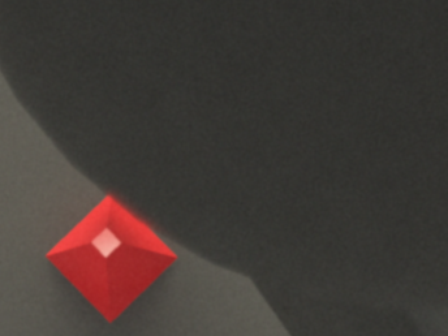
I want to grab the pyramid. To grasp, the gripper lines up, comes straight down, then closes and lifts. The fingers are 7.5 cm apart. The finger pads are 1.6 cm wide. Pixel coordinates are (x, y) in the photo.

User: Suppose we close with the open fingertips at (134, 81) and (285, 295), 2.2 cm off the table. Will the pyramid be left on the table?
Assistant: Yes.
